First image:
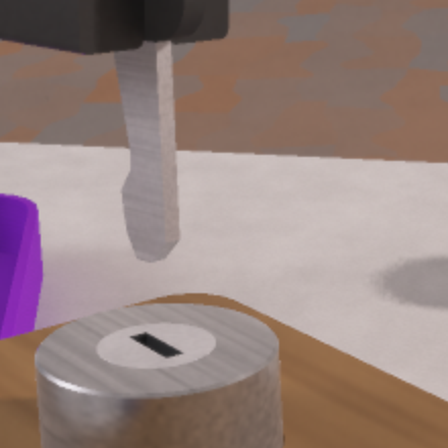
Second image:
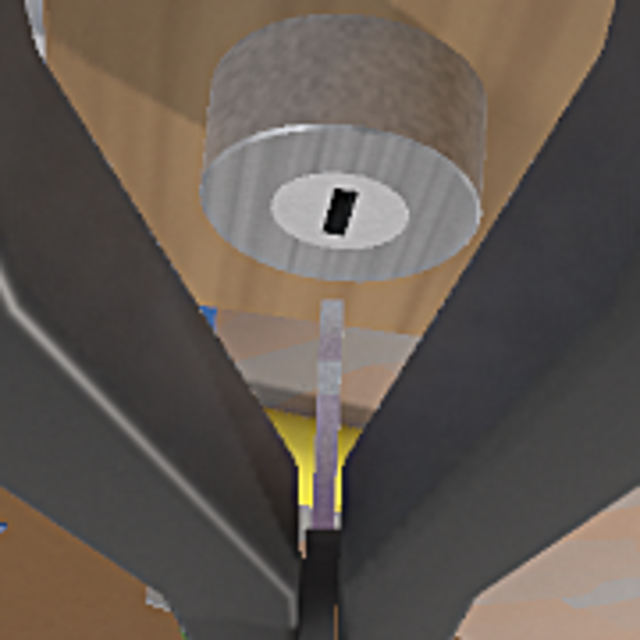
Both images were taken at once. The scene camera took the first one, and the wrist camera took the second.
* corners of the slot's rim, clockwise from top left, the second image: (334, 187), (358, 191), (344, 236), (321, 232)
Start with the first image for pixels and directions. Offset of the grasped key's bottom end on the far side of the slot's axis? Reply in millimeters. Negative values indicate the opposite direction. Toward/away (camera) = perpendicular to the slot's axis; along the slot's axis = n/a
0.0
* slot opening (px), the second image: (339, 212)
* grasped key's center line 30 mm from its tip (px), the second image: (321, 575)
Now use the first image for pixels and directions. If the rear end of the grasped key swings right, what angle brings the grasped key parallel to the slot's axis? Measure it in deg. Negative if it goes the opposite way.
-1
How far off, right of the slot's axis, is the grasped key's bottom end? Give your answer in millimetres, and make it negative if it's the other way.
+0.1
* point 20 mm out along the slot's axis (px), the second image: (325, 384)
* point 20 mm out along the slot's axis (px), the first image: (145, 188)
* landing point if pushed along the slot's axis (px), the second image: (340, 212)
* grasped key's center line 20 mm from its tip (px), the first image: (142, 97)
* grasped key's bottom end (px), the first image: (151, 258)
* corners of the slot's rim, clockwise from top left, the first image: (128, 337), (146, 332), (184, 353), (166, 358)
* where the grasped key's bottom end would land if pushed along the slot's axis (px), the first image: (156, 345)
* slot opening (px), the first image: (156, 345)
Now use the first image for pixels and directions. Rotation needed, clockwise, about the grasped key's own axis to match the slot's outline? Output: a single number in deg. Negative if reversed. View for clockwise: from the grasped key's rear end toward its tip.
+8
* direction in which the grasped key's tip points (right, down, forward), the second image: [0.04, -0.96, 0.27]
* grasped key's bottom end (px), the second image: (332, 306)
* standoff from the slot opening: 11.1 mm
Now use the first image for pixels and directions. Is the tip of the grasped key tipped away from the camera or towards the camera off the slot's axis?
towards
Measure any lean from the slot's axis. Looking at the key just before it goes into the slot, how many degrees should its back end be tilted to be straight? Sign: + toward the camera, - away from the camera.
+3°
